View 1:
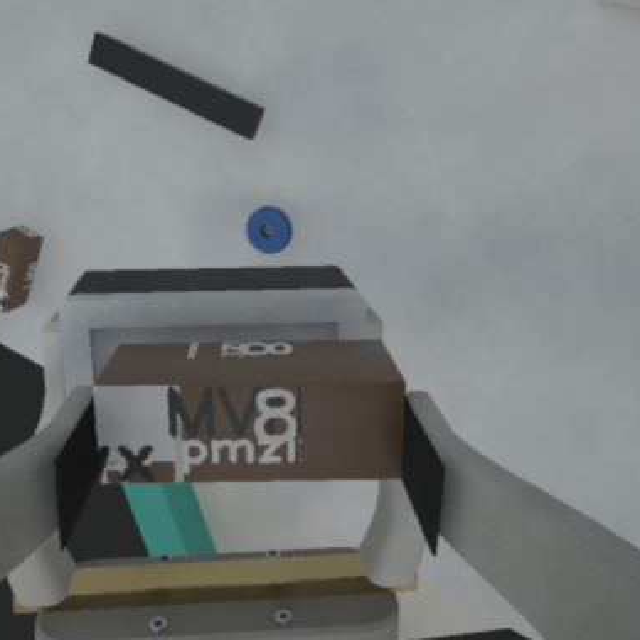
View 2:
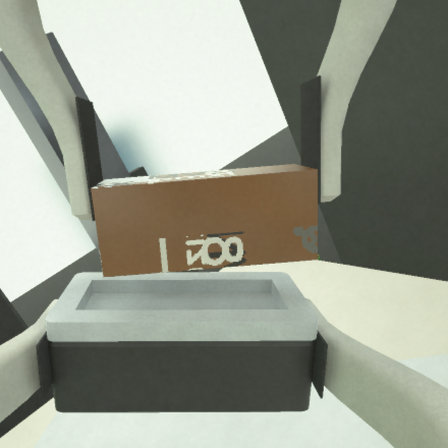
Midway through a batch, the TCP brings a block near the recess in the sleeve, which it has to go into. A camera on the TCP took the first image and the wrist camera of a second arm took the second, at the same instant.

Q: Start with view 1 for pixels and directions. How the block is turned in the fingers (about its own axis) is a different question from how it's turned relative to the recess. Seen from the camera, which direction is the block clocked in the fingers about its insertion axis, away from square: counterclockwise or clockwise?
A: counterclockwise
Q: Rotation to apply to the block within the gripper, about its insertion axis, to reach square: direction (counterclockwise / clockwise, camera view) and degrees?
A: clockwise, 2°
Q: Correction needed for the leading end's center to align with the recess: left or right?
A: Left
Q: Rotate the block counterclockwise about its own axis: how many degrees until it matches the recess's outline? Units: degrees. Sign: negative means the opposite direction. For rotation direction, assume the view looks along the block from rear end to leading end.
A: -1
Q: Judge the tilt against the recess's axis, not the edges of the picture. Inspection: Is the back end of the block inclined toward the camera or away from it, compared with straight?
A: The back end is inclined 2° toward the camera.
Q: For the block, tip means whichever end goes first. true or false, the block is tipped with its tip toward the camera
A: false
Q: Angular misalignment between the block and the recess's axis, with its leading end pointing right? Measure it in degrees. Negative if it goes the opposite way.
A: +4
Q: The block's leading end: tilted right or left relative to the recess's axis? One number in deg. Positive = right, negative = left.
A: +4
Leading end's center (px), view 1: (250, 383)
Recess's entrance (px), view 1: (216, 366)
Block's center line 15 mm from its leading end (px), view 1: (250, 412)
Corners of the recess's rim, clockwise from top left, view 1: (89, 328), (338, 321), (335, 401), (95, 410)
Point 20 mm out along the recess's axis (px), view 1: (218, 403)
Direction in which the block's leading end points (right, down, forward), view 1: [0.00, -0.25, 0.97]
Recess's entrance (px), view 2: (182, 293)
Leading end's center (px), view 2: (207, 257)
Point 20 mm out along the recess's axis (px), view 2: (181, 230)
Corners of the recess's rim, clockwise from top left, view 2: (91, 280), (271, 279), (289, 309), (74, 310)
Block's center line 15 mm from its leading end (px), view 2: (204, 208)
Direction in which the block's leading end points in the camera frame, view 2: [0.08, 0.97, 0.24]
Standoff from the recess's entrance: 11.5 mm
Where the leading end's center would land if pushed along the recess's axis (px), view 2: (206, 292)
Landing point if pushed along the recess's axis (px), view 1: (247, 363)
